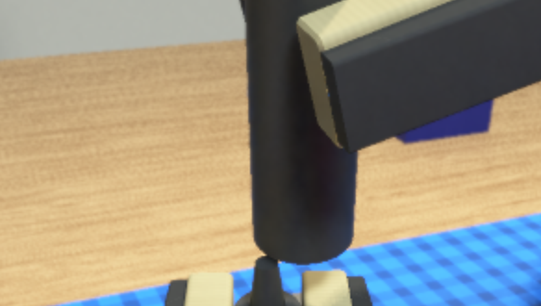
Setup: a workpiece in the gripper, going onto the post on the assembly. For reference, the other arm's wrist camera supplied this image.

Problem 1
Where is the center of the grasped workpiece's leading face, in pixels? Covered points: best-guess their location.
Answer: (302, 235)
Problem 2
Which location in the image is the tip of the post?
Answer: (266, 262)
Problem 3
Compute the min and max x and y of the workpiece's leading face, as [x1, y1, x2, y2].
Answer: [253, 207, 353, 266]
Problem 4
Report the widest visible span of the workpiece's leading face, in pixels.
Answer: 100 px
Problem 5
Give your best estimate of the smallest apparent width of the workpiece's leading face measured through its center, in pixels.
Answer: 59 px
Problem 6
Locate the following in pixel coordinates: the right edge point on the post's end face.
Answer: (278, 262)
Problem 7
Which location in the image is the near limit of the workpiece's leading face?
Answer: (304, 266)
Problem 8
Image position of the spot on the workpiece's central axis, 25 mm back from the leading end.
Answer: (304, 86)
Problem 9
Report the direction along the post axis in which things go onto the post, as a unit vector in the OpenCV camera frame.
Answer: [0.03, 0.80, 0.60]
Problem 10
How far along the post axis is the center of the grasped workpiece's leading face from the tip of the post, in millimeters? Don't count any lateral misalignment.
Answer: 0.8 mm
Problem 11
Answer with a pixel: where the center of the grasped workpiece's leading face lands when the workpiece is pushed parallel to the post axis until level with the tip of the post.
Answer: (302, 239)
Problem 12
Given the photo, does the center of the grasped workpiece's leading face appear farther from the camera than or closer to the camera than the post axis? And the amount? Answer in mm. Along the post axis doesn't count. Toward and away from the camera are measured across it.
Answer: farther, 5.8 mm
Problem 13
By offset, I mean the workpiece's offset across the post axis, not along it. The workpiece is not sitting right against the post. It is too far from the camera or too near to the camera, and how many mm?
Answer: Too far from the camera, by 5.8 mm.
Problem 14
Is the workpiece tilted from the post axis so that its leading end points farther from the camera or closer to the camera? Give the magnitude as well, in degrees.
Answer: 0°
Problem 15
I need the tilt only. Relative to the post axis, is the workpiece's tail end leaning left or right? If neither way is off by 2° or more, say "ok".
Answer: ok
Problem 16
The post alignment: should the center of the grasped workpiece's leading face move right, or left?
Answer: left
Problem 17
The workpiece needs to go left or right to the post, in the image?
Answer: Left
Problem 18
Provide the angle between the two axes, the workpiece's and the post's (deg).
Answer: 0°
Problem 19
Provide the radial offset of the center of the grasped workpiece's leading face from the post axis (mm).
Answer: 8.0 mm
